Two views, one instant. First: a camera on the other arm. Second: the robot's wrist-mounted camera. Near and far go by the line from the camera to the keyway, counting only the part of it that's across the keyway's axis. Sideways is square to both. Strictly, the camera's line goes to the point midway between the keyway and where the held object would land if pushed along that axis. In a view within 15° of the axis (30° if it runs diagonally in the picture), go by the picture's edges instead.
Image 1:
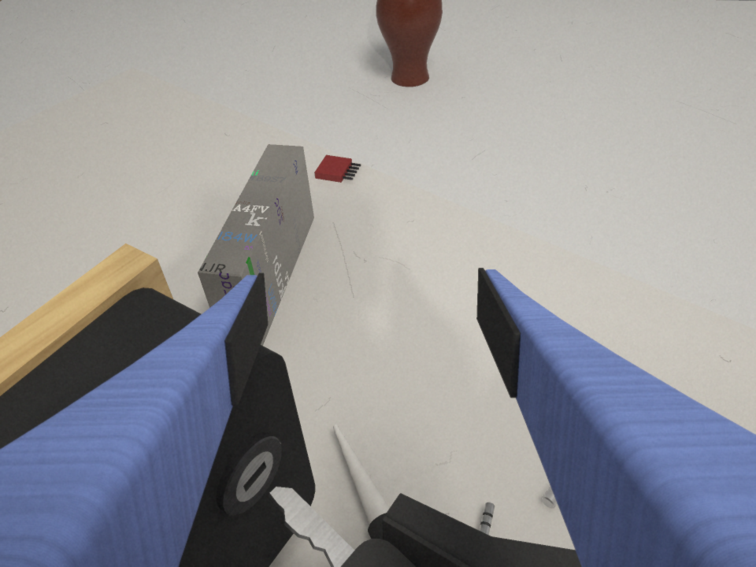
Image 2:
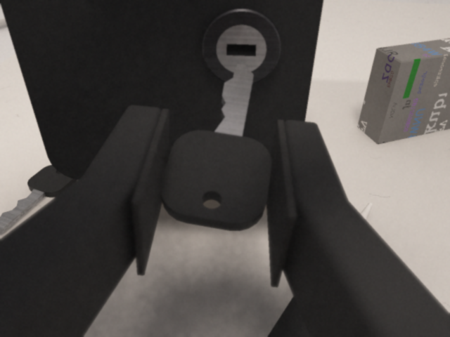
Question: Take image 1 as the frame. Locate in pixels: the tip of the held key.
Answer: (272, 491)
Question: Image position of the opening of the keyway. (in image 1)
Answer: (255, 476)
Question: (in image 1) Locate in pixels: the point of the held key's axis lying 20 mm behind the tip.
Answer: (332, 552)
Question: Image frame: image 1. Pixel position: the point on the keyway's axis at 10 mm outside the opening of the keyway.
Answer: (287, 497)
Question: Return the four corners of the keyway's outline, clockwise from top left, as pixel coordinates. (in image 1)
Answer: (264, 460), (266, 467), (245, 492), (243, 486)
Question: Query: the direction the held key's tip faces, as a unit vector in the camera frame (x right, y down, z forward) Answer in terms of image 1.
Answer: [-0.74, -0.62, 0.25]
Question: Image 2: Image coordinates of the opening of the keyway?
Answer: (241, 50)
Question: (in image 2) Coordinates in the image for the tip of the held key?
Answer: (241, 68)
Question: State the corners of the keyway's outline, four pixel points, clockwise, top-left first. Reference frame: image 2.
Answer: (226, 43), (256, 44), (255, 56), (226, 55)
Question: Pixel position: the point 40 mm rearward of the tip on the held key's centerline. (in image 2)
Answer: (212, 201)
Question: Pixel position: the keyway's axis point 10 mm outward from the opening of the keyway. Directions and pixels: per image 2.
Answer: (240, 65)
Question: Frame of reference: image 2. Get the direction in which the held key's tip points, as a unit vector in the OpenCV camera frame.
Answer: [0.17, -0.81, 0.57]
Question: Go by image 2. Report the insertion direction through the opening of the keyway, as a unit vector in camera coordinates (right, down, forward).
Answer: [0.04, -0.61, 0.79]
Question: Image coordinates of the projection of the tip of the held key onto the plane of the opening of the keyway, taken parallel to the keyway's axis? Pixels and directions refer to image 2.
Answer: (241, 61)
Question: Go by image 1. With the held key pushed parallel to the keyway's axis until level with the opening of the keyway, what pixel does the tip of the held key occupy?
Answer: (257, 482)
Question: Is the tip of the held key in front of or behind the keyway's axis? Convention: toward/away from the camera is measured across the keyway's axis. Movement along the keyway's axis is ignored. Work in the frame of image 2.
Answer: Behind
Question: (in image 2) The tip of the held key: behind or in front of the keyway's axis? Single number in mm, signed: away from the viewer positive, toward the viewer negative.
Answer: +3
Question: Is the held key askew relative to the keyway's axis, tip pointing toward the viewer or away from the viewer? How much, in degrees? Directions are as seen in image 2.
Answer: Toward, 17°
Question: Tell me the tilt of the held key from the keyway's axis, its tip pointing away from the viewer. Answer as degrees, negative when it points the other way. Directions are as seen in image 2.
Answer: -17
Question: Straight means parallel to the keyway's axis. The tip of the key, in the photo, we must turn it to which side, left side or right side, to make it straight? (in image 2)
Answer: left
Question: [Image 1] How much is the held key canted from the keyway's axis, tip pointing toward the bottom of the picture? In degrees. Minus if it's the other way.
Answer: -12
